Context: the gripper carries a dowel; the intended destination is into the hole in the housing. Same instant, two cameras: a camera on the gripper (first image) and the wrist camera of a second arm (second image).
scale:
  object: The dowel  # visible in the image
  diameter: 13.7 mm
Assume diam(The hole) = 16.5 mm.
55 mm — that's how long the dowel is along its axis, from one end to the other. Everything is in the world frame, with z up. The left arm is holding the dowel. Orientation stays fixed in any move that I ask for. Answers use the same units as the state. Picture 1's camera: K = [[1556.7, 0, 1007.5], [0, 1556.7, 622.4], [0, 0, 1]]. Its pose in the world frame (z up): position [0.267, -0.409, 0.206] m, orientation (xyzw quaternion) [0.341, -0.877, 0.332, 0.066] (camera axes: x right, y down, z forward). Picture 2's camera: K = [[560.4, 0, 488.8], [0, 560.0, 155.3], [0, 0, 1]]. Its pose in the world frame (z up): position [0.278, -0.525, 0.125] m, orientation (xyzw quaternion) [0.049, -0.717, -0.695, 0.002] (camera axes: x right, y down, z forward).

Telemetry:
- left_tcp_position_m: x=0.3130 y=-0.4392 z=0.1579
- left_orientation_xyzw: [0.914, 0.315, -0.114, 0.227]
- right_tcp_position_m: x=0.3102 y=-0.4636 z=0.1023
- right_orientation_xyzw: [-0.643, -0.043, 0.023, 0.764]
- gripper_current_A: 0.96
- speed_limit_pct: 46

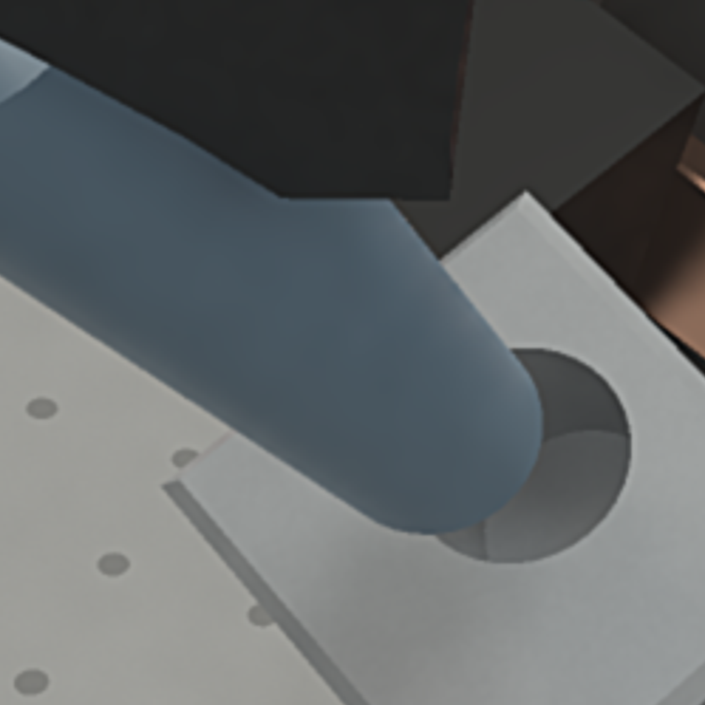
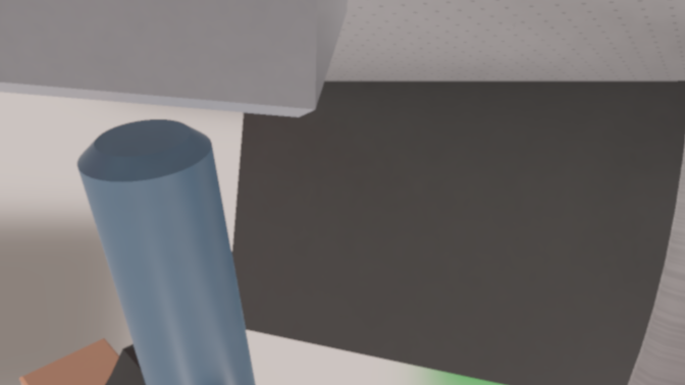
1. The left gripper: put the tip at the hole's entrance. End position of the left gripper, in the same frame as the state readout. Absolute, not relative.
x=0.3136 y=-0.4472 z=0.1496
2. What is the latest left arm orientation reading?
[0.914, 0.315, -0.114, 0.227]
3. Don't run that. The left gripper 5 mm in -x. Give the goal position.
x=0.3080 y=-0.4392 z=0.1579
